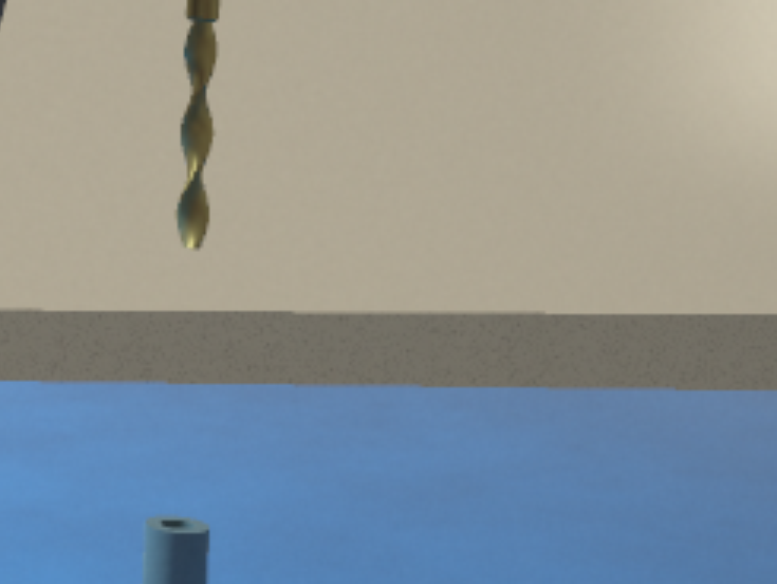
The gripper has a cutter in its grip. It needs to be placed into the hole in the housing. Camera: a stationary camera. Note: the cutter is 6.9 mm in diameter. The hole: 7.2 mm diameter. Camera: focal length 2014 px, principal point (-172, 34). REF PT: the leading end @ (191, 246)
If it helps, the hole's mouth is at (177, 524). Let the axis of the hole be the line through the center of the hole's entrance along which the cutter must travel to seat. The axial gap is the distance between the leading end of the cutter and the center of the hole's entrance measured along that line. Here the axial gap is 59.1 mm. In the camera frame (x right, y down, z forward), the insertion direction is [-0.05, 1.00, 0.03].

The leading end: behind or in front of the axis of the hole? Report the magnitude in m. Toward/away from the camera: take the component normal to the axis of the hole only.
Hard to tell from this view: probably between 0.0020 m in front and 0.0100 m behind. I'd look again from closer, or from another side.
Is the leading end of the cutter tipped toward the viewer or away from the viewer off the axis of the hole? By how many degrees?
0°
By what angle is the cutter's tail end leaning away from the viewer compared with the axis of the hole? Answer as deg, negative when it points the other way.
0
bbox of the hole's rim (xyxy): [160, 519, 194, 529]
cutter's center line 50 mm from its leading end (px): (202, 10)
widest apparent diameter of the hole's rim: 34 px
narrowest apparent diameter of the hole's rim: 9 px
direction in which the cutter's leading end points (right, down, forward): [-0.04, 1.00, 0.02]
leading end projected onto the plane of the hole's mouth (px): (177, 524)
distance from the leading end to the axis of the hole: 0.0001 m
